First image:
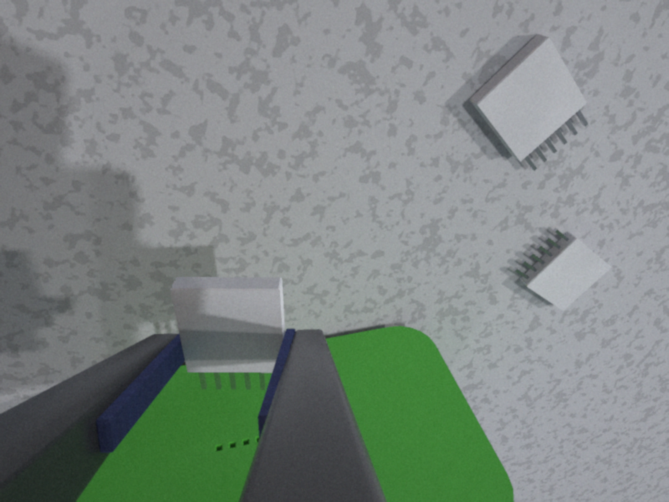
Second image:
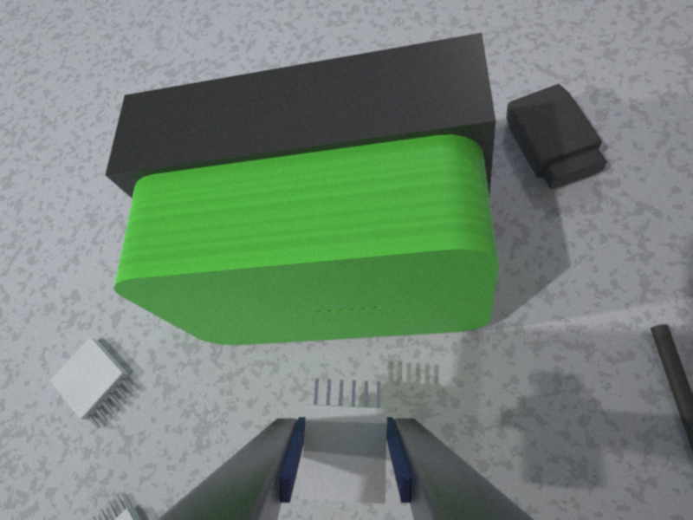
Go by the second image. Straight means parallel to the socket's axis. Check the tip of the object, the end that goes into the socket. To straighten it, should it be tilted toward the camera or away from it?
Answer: Away from it
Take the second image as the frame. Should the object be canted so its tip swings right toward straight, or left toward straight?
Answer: Left
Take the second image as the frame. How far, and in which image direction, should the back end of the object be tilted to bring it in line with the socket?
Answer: 3° to the right
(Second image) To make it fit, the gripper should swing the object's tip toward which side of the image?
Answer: Left
